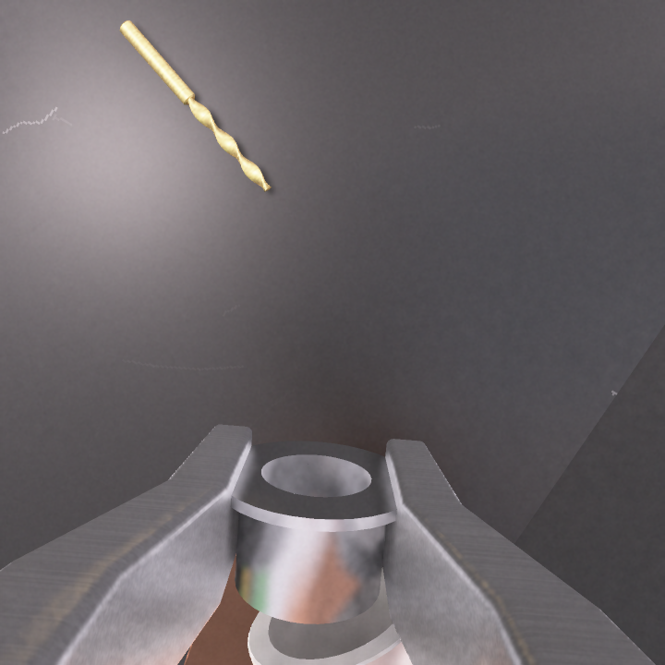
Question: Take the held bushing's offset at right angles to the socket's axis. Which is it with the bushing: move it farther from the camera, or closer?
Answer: Move it closer to the camera, 0.9 mm.
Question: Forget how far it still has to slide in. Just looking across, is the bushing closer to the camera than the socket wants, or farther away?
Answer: farther away
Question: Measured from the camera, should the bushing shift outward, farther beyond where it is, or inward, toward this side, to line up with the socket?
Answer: Inward
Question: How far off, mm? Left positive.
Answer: 3.6 mm
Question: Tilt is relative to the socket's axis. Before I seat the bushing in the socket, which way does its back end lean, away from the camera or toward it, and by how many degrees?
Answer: Toward the camera, by 5 degrees.
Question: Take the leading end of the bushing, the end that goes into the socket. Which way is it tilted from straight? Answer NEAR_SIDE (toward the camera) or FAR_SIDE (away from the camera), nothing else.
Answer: FAR_SIDE
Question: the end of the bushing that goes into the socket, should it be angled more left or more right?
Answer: right
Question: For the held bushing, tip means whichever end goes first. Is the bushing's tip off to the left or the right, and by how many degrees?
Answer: The left, 21°
